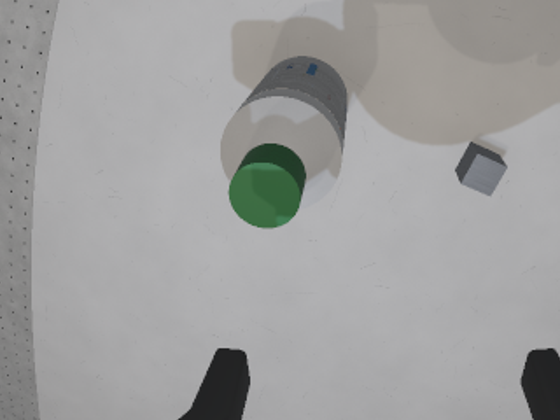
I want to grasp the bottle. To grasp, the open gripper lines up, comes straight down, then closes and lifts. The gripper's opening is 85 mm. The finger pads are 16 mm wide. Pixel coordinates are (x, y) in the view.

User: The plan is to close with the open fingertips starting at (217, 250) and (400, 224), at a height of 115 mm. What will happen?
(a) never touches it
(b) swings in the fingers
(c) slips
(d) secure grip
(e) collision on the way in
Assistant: a
